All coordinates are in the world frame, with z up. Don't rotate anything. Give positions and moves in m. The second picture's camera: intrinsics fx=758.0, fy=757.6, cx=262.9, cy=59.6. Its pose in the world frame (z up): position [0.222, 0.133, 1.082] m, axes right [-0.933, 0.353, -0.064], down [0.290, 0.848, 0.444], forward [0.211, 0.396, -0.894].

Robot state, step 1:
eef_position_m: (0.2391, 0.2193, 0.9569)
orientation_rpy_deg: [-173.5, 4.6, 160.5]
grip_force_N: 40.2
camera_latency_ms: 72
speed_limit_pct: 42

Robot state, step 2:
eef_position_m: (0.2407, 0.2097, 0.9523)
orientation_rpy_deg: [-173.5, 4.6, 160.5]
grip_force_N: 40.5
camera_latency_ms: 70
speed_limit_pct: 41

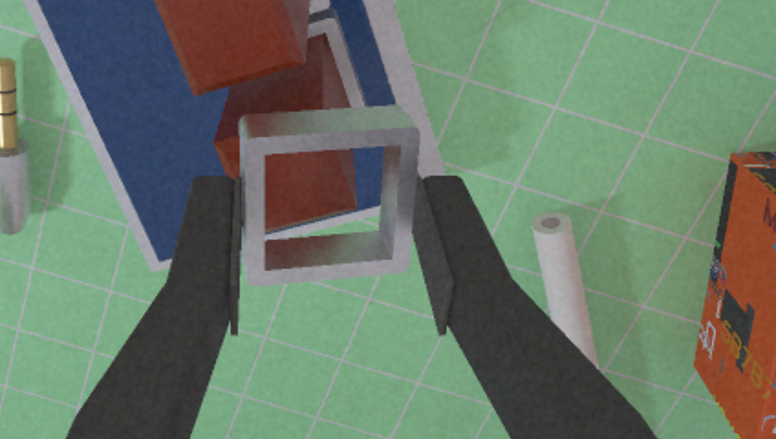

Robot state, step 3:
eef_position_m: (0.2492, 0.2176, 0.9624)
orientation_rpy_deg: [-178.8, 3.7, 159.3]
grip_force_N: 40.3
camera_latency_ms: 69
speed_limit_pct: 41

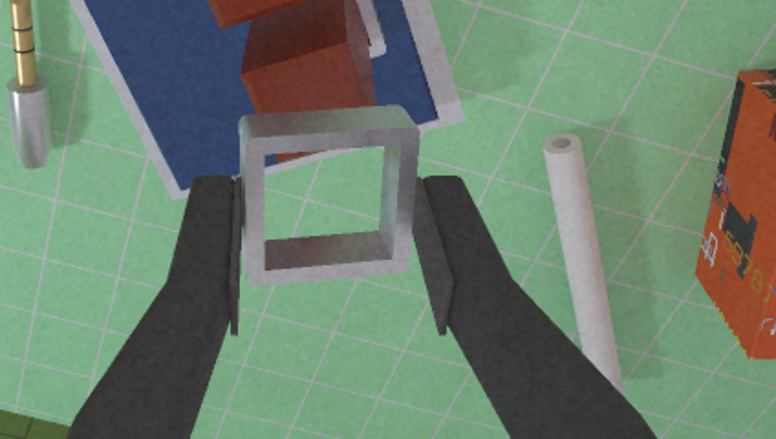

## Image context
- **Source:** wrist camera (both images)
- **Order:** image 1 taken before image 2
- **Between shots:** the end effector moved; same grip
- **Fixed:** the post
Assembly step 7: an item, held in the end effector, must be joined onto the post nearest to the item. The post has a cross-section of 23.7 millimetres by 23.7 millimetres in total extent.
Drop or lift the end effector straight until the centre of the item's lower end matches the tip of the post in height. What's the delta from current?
(0.0000, 0.0000, -0.0148)

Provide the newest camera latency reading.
69 ms

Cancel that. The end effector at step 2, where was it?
(0.2407, 0.2097, 0.9523)

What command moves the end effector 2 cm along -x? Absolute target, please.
(0.2292, 0.2176, 0.9624)
